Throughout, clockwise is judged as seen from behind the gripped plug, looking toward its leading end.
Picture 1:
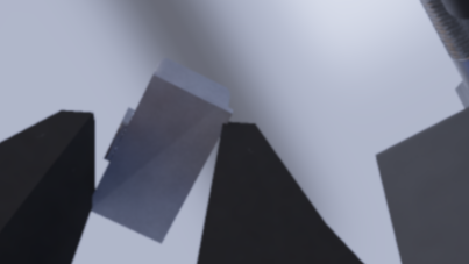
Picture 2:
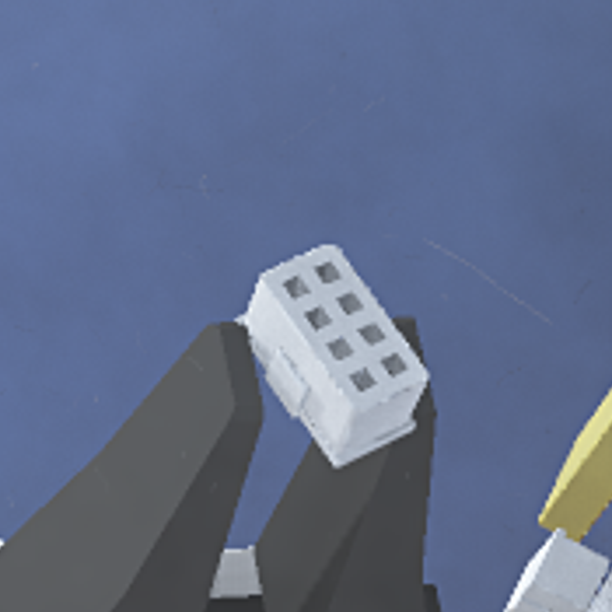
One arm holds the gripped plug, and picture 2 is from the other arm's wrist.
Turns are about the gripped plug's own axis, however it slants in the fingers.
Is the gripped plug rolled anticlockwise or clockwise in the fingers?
clockwise
